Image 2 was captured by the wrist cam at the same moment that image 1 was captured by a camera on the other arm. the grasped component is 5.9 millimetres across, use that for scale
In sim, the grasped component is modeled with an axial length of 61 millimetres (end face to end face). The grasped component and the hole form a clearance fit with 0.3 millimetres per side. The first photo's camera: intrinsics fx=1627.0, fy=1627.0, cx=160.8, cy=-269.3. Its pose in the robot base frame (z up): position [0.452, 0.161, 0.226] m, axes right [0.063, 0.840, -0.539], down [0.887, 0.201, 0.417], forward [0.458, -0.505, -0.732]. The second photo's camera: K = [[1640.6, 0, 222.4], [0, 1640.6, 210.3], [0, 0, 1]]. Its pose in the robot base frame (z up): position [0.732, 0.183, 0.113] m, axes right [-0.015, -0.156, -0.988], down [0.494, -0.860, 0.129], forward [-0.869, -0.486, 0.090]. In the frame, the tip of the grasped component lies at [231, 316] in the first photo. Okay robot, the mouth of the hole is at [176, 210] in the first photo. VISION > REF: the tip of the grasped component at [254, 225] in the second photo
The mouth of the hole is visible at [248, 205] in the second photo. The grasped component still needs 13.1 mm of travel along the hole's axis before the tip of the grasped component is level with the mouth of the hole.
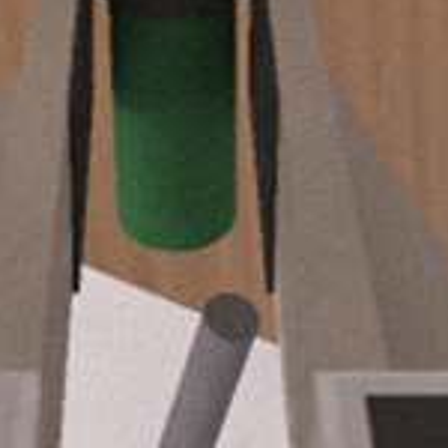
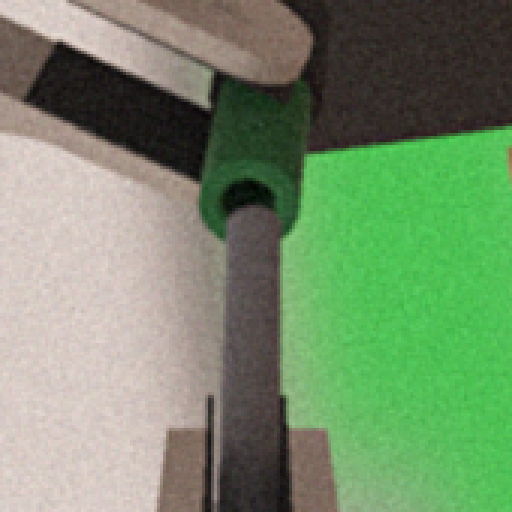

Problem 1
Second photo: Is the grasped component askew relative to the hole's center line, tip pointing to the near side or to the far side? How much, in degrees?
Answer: 15° to the near side
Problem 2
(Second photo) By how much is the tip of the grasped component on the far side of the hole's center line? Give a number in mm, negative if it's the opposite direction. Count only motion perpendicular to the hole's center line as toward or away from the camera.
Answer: -5
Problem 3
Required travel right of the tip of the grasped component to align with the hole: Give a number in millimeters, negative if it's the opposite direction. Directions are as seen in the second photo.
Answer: -1
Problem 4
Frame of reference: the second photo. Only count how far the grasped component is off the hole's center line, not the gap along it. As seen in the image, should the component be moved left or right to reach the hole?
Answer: Left
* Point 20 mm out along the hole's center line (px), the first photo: [180, 365]
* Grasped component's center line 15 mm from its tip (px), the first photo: [200, 406]
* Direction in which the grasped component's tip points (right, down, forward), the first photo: [0.20, -0.82, -0.53]
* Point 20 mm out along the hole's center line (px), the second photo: [233, 300]
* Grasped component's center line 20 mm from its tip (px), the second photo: [251, 372]
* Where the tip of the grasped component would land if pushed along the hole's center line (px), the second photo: [263, 166]
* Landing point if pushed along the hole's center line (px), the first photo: [231, 213]
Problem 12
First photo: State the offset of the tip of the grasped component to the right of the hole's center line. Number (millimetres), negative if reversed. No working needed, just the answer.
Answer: 5
